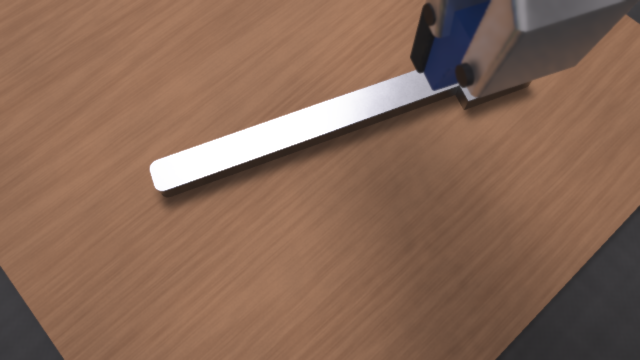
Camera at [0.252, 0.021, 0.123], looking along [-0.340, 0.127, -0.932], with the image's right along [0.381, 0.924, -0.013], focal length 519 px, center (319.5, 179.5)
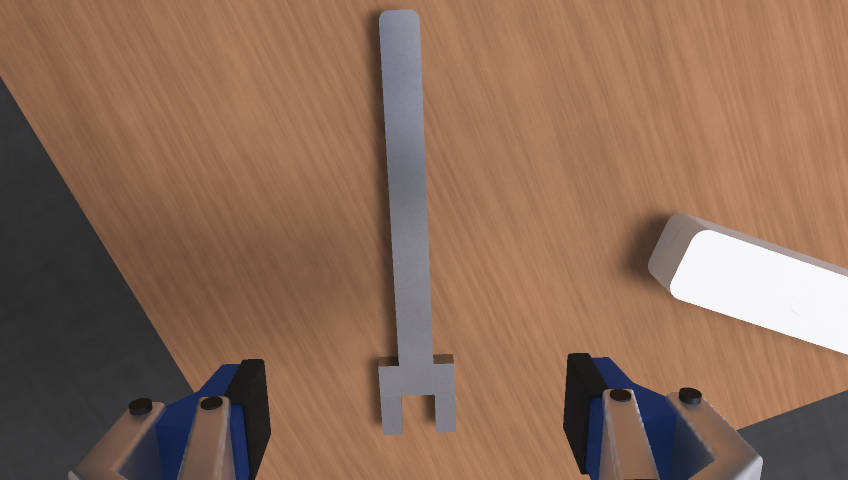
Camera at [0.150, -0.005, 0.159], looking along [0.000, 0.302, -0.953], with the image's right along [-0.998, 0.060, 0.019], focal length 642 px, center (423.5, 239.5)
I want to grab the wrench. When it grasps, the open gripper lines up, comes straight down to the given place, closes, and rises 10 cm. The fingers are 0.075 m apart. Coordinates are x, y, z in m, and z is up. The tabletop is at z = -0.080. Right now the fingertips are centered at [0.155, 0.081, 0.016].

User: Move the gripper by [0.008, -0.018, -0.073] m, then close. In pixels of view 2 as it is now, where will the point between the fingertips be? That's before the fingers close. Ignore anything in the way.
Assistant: [389, 242]

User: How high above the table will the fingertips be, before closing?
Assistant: 0.023 m

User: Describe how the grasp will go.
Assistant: The fingers miss it, and close on air.

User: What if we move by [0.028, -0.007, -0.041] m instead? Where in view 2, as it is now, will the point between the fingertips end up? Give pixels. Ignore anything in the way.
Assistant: [323, 311]

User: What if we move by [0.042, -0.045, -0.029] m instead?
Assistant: [251, 203]
